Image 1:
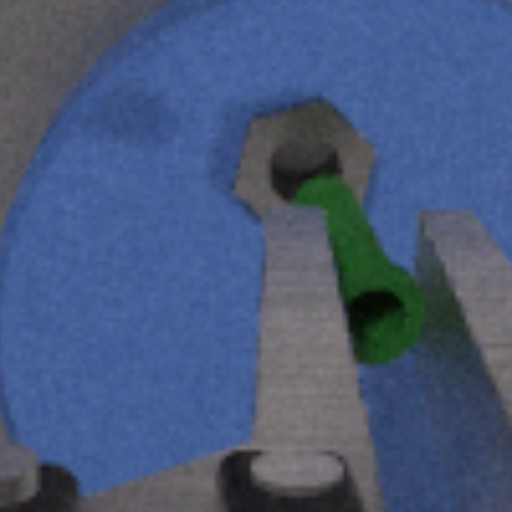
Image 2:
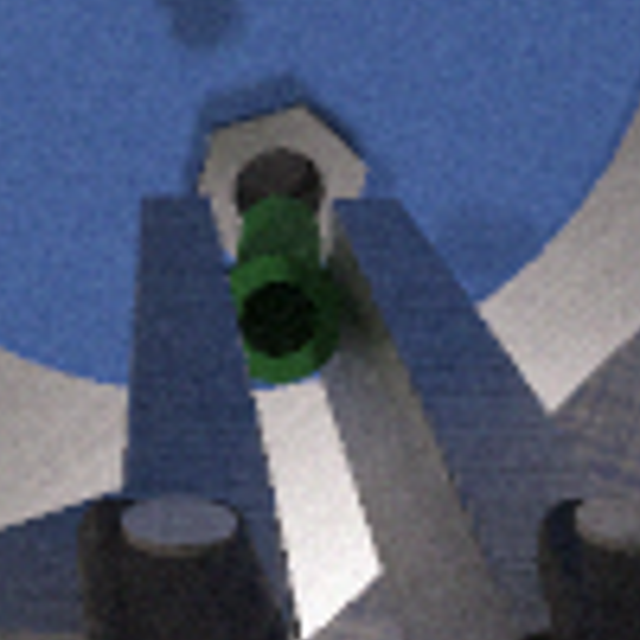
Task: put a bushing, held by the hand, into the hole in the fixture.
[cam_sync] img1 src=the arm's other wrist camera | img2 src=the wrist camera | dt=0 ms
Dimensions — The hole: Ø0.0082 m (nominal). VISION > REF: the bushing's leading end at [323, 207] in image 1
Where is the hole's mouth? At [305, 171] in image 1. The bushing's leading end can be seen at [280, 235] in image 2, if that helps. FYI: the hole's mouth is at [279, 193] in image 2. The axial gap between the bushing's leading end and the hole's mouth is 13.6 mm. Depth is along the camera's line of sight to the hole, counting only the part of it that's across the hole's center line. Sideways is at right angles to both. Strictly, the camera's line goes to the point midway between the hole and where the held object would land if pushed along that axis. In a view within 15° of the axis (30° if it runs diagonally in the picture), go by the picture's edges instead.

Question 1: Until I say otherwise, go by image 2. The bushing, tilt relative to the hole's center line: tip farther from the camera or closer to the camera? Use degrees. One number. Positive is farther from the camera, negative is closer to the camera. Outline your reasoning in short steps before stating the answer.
Tip at [280, 235]
20 mm back along its center line: [278, 294]
If it were straight, that would be at [307, 309]
The difference has a component of 23.4 px closer to the camera
At about 13.32 px/mm, that's 23.4 / 13.32 = 1.8 mm
Its rear end leans asin(1.8 / 20) = 5° that way, so its tip points farther from the camera
Answer: 5

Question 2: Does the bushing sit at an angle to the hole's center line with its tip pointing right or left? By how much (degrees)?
right, 4°
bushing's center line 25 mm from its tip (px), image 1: [370, 308]
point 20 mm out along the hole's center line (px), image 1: [314, 227]
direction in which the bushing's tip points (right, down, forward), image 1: [-0.09, -0.31, 0.95]
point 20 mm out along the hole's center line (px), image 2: [304, 255]
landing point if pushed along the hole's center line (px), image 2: [265, 194]
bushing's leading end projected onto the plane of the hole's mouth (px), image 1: [316, 170]

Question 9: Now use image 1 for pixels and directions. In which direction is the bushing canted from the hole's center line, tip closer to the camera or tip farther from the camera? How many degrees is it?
closer, 4°
